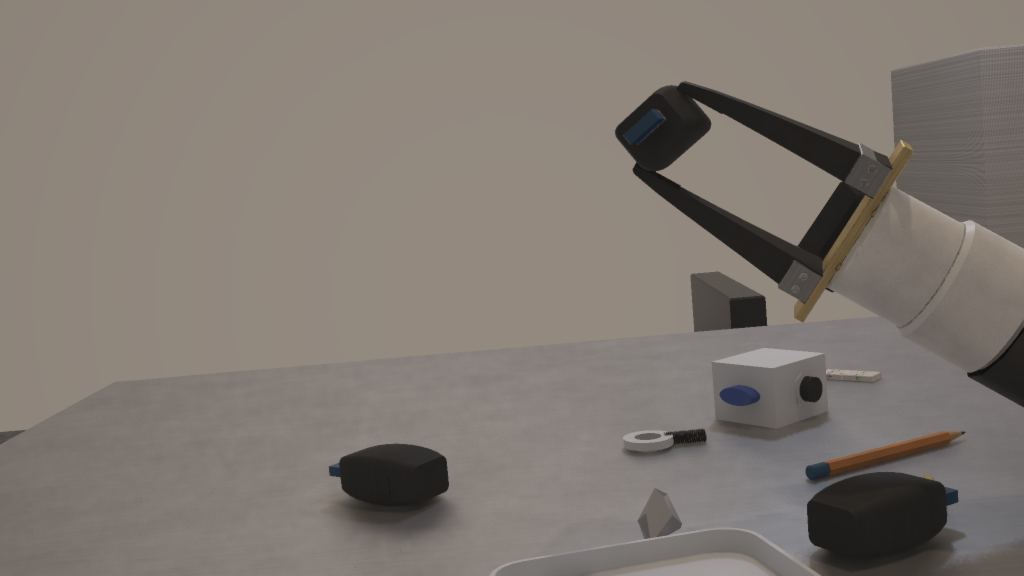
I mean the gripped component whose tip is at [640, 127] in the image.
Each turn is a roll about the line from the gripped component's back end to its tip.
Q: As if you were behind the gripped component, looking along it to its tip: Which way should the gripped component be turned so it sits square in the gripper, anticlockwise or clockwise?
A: Clockwise
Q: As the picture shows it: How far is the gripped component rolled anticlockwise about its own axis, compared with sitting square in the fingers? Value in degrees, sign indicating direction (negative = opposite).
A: -19
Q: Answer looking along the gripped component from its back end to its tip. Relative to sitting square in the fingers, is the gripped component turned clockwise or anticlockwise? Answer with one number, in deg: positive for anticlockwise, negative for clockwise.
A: +19
